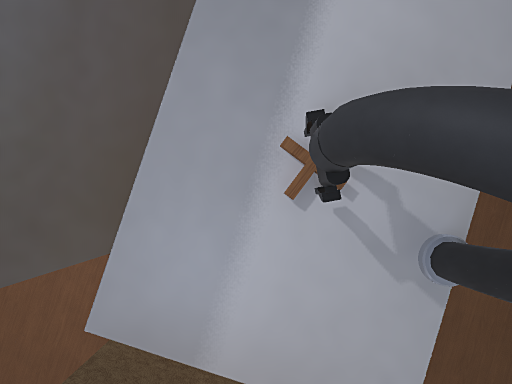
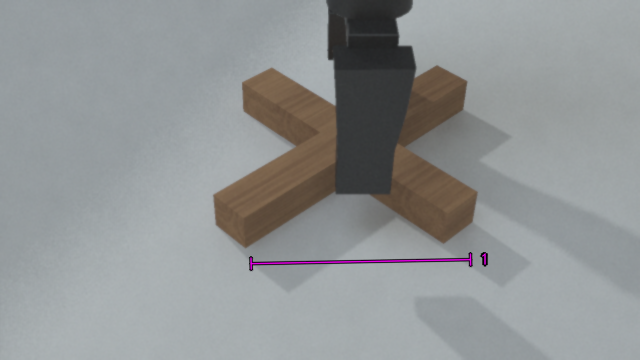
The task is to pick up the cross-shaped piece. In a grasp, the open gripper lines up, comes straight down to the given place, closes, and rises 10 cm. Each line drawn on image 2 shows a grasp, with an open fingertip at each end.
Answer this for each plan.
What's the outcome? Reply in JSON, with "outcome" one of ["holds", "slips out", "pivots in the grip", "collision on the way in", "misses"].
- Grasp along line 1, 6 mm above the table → {"outcome": "misses"}
